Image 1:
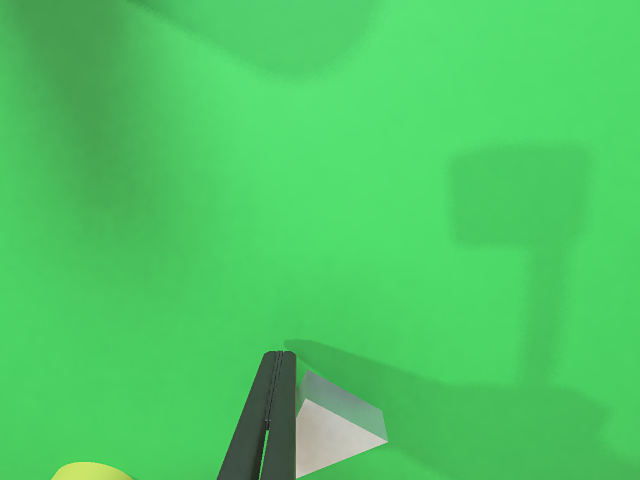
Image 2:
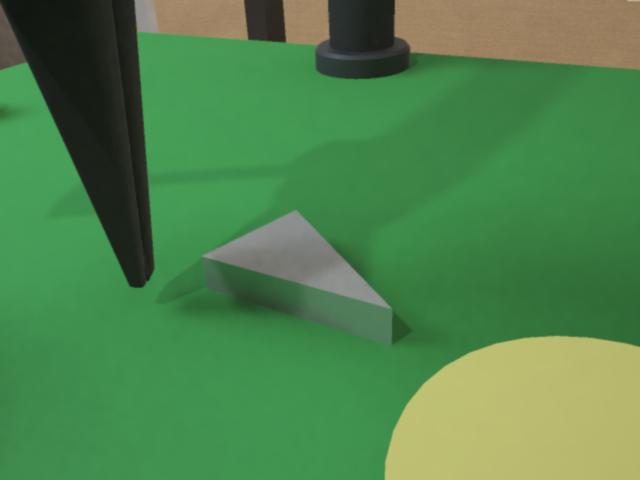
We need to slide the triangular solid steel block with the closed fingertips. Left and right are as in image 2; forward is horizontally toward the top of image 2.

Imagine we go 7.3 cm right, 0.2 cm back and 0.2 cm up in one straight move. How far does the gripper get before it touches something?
About 2.4 cm
